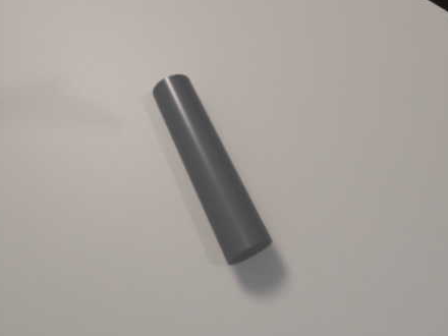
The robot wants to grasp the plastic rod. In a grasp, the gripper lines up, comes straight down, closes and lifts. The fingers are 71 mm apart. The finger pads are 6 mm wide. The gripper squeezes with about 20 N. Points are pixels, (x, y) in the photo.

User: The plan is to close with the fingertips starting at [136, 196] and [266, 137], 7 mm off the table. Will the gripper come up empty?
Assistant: No.
